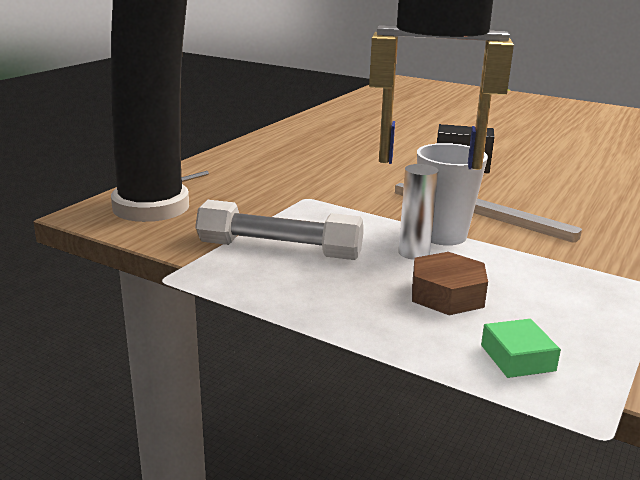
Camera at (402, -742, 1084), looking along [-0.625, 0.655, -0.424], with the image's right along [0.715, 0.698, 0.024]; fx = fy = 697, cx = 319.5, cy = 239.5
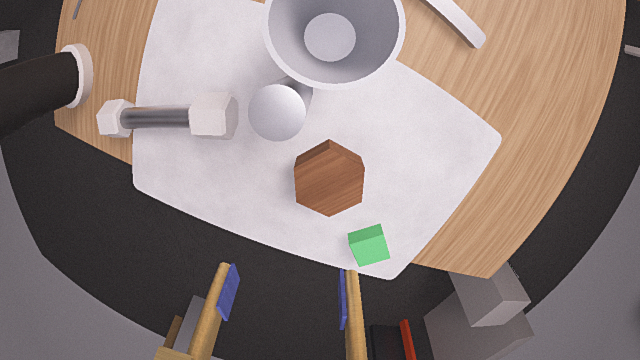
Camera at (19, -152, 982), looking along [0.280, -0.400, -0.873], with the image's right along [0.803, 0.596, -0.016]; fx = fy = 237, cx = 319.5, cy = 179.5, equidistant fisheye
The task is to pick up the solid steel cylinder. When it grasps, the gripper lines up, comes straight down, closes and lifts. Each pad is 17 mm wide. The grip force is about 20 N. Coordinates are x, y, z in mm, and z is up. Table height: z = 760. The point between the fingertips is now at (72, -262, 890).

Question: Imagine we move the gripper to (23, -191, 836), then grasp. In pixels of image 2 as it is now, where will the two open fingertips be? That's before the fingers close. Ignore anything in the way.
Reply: (243, 115) and (344, 114)

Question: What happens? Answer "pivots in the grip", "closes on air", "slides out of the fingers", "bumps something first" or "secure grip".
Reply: secure grip
